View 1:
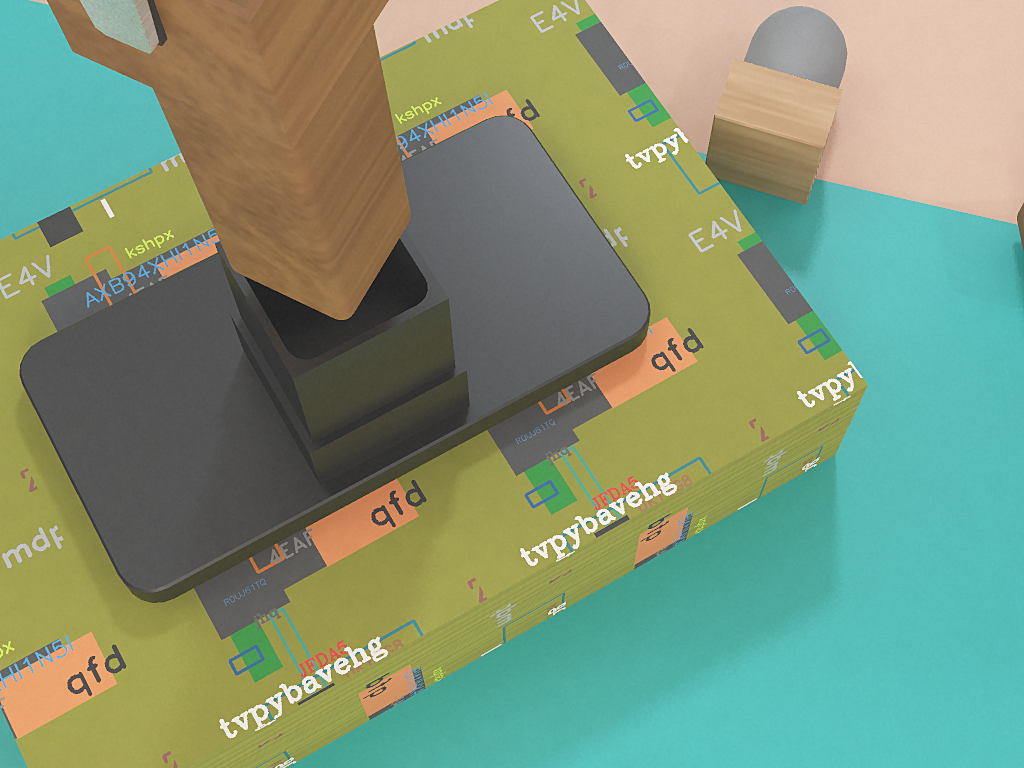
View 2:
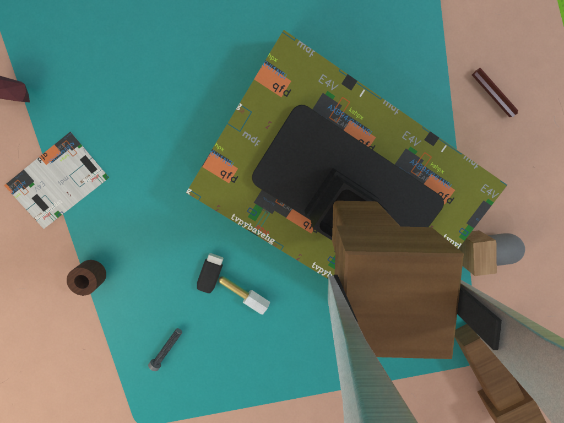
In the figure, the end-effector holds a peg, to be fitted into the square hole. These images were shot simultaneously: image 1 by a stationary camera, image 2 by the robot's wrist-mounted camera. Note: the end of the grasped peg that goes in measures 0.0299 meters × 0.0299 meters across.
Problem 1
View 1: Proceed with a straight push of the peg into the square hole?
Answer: No. Roll the peg 32.2 degrees clockwise, as seen from its back end. Then slide it straight in.
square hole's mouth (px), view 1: (330, 270)
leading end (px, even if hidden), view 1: (321, 240)
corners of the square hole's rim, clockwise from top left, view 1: (227, 246), (362, 179), (435, 295), (297, 367)
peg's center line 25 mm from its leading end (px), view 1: (303, 183)
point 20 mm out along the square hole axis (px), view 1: (320, 225)
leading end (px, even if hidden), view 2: (355, 222)
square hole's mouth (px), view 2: (351, 220)
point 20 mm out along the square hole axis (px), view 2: (356, 228)
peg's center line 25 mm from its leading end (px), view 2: (360, 233)
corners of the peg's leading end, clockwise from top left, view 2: (334, 201), (377, 202), (375, 243), (333, 242)
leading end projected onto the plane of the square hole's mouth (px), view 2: (352, 218)
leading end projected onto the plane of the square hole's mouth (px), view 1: (327, 265)

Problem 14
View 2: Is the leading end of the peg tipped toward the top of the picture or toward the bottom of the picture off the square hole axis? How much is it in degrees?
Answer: 0.5 degrees down
